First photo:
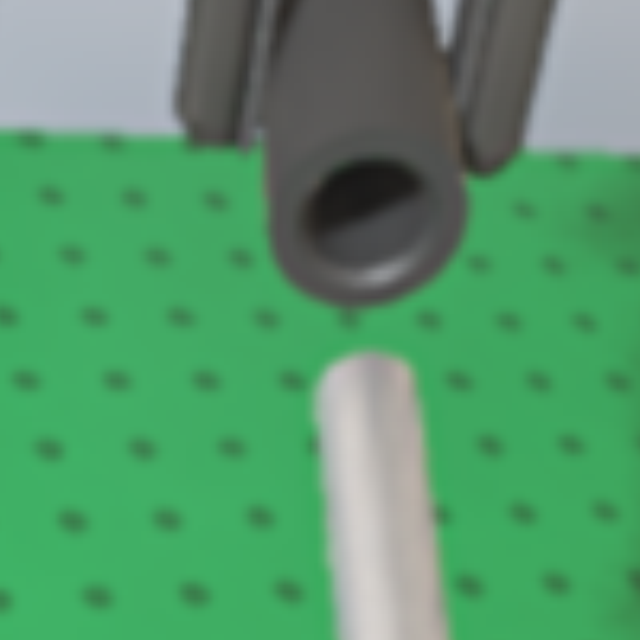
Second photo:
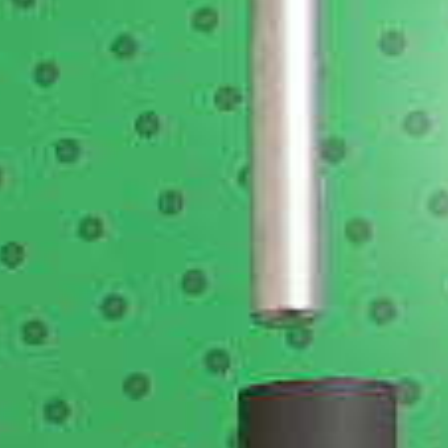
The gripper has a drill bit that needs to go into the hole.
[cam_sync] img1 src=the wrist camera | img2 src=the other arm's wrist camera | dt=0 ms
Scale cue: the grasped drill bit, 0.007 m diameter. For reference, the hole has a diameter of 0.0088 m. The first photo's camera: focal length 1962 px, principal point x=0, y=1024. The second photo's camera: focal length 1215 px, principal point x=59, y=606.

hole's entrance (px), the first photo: x=367, y=222
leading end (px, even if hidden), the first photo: x=365, y=388
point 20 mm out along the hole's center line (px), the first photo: x=389, y=402
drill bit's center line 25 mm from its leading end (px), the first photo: x=392, y=633
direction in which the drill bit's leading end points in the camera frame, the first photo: [0.04, -0.82, 0.57]
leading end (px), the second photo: x=286, y=322
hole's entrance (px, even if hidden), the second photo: x=316, y=390
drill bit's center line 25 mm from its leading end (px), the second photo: x=284, y=63
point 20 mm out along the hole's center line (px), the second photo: x=314, y=168
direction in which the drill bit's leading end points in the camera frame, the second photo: [0.01, 1.00, 0.02]
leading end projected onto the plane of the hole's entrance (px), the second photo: x=286, y=404
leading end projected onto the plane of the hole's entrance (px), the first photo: x=357, y=321
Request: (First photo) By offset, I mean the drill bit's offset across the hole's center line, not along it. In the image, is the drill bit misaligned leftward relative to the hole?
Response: Yes
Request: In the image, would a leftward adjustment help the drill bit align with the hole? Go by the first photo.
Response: No
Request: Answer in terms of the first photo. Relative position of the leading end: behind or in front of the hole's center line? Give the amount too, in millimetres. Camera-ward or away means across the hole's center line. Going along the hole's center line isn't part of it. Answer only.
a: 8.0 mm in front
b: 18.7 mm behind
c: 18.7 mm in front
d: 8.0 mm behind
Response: d
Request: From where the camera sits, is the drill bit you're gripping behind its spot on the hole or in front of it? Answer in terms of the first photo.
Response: Behind
